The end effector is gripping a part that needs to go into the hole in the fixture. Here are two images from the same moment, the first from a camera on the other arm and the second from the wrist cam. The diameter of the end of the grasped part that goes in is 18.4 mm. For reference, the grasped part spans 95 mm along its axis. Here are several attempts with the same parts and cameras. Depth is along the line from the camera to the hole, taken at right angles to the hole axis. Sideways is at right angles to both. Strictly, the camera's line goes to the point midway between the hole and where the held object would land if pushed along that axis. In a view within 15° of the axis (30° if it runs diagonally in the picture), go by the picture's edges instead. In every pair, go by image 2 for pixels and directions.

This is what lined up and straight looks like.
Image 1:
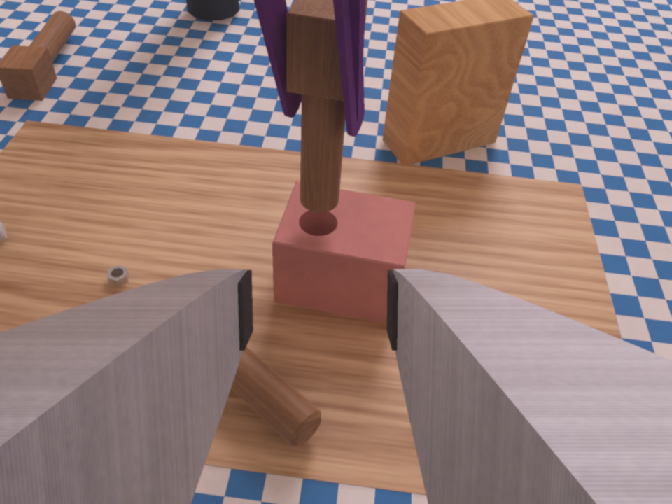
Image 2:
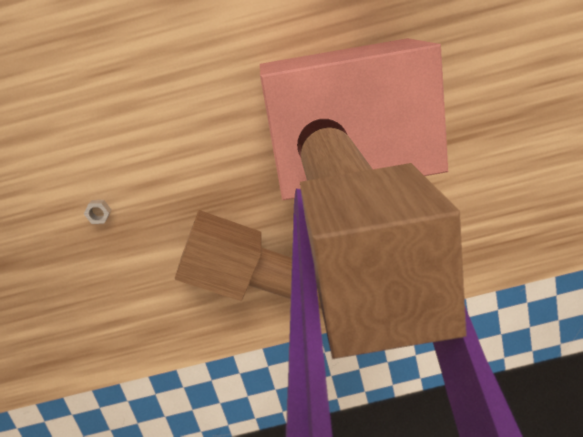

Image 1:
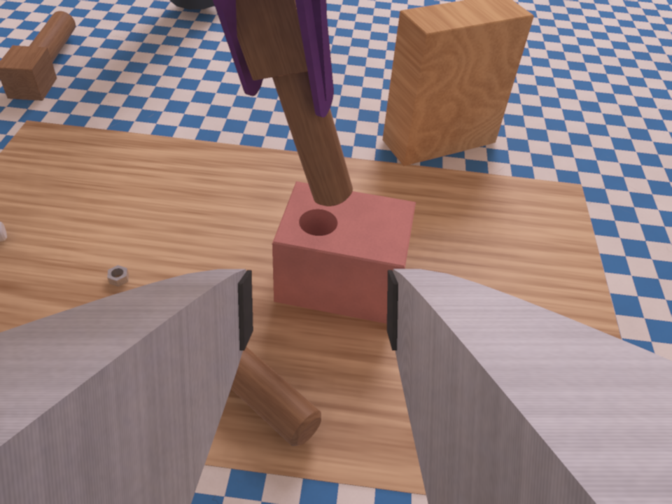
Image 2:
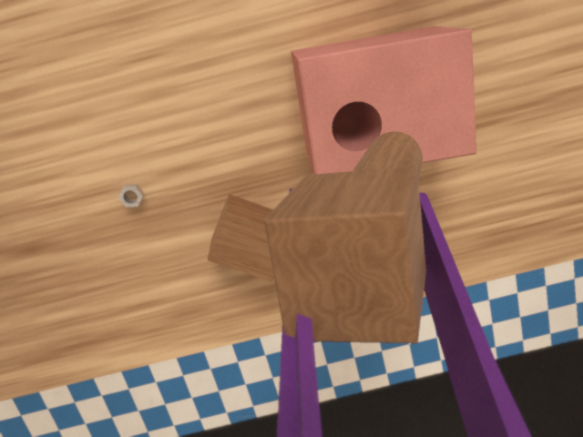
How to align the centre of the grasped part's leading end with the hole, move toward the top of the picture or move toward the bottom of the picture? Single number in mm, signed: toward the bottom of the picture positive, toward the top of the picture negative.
-6
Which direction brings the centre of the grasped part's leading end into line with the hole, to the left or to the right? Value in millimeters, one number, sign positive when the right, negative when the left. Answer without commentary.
-9

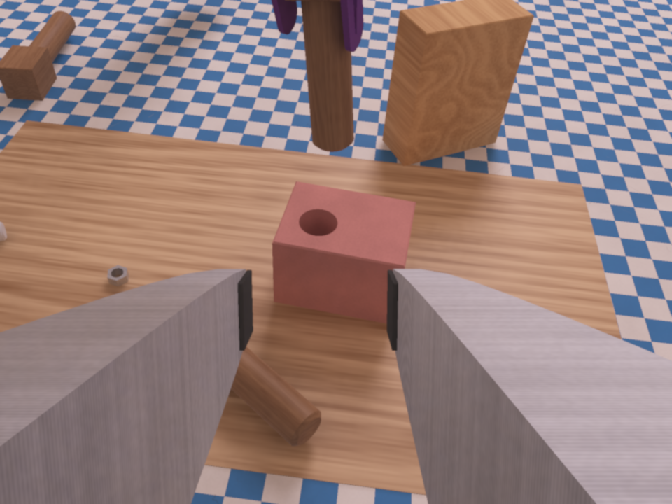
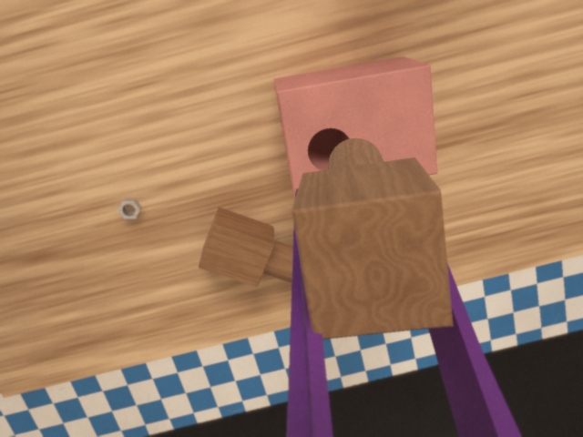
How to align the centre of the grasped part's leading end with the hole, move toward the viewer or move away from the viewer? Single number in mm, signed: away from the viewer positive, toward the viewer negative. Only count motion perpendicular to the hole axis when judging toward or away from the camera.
+4
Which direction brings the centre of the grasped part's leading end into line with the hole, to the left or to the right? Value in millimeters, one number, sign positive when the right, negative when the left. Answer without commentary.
-6

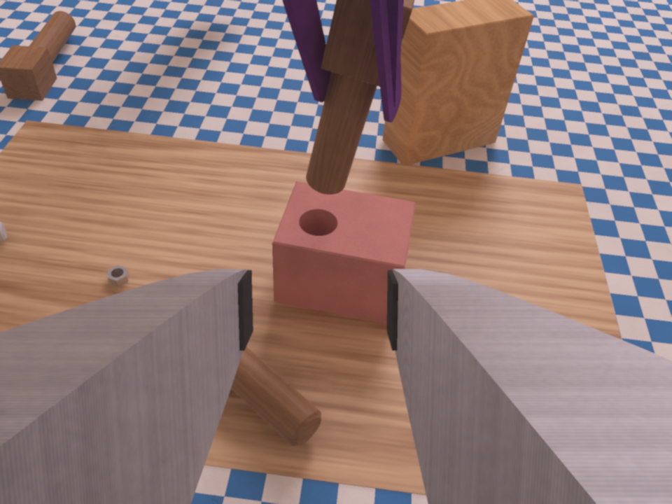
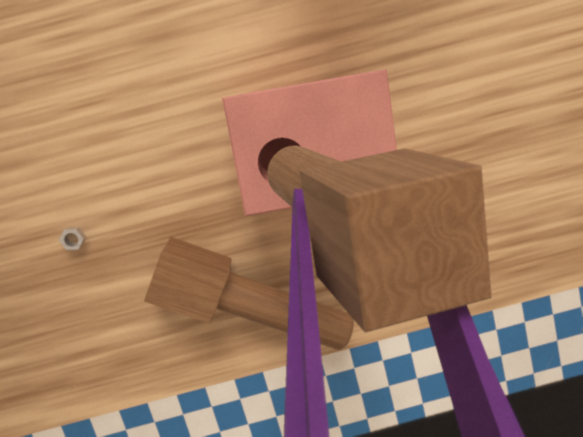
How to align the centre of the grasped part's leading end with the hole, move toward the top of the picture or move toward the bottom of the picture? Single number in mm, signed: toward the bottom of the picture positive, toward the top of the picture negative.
0
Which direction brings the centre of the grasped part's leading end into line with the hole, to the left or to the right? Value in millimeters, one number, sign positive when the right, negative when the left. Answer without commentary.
-2
